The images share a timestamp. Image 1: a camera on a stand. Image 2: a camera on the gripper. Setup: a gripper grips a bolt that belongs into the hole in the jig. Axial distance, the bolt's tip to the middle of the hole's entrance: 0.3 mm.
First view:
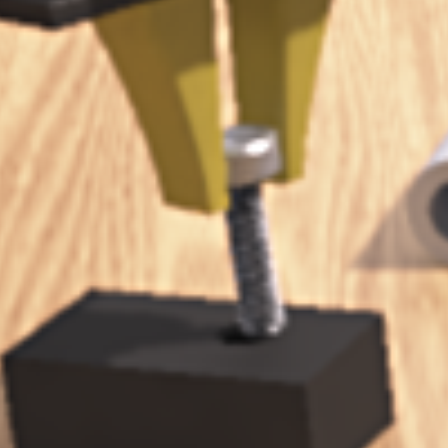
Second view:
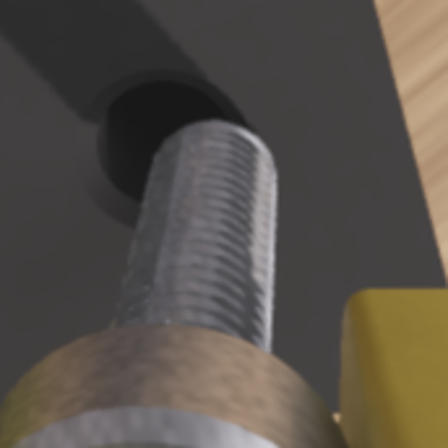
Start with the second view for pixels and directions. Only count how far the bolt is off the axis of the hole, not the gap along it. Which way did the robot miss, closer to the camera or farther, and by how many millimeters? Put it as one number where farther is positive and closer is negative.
+1 mm

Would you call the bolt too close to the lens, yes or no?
No

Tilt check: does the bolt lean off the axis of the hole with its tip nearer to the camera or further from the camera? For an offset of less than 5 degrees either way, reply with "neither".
neither

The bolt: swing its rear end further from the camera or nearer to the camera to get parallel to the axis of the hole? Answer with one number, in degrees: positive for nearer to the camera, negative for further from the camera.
-1
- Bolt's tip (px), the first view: (262, 327)
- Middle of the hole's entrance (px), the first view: (245, 333)
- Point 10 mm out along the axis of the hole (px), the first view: (240, 292)
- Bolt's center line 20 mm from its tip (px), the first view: (249, 244)
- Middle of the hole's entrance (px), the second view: (163, 153)
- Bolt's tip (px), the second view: (214, 176)
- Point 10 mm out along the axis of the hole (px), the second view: (154, 213)
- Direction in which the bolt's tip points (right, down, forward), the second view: [0.07, -0.24, 0.97]
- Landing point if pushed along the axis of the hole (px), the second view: (214, 174)
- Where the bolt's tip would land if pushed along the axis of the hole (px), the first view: (263, 328)

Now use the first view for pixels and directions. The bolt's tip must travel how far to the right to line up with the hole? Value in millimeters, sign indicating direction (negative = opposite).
-4

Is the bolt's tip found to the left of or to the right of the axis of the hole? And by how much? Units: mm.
4 mm right
